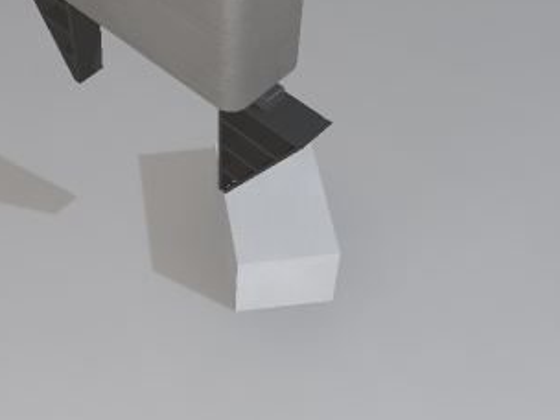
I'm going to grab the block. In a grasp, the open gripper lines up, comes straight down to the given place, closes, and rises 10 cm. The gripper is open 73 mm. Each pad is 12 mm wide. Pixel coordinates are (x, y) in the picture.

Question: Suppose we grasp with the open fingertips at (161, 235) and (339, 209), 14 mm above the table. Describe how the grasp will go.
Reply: It's held firmly, and lifts cleanly.
